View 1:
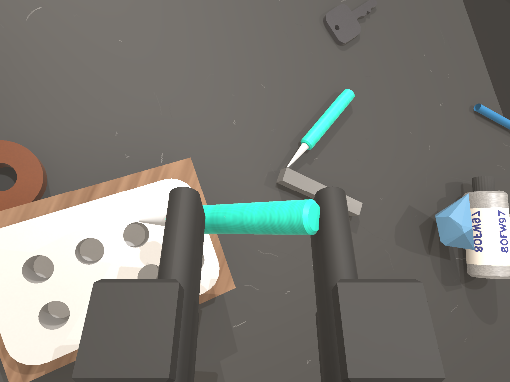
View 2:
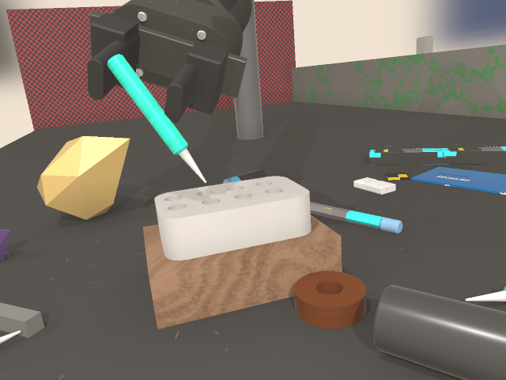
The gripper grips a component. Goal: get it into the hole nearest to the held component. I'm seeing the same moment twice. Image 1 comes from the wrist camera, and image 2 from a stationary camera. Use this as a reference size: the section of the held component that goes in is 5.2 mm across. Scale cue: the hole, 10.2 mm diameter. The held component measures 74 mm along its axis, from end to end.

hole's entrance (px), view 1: [136, 234]
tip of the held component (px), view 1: [140, 220]
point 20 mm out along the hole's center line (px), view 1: [139, 234]
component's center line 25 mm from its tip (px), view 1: [184, 219]
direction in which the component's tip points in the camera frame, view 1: [-0.78, 0.06, 0.62]
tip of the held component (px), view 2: [205, 182]
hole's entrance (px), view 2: [210, 201]
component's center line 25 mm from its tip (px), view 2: [176, 142]
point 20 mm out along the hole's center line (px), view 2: [206, 165]
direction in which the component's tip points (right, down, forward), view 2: [0.58, 0.80, 0.18]
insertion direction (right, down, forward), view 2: [0.08, 0.96, 0.27]
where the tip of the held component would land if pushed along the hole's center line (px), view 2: [208, 204]
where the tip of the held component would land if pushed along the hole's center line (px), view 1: [138, 222]

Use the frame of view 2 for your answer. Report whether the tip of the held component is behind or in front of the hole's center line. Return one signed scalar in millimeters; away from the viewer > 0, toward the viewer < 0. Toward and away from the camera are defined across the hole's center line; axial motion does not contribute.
-5

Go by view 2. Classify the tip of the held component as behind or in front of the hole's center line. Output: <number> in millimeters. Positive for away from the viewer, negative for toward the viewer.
-5

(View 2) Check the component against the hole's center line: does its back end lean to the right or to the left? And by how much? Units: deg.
30 deg left

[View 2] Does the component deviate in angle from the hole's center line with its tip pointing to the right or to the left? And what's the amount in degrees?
30 deg right

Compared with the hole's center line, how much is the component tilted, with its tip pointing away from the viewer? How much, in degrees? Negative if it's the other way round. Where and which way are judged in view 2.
-7

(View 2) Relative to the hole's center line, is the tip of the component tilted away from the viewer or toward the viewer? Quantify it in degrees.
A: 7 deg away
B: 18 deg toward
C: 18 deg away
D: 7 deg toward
D
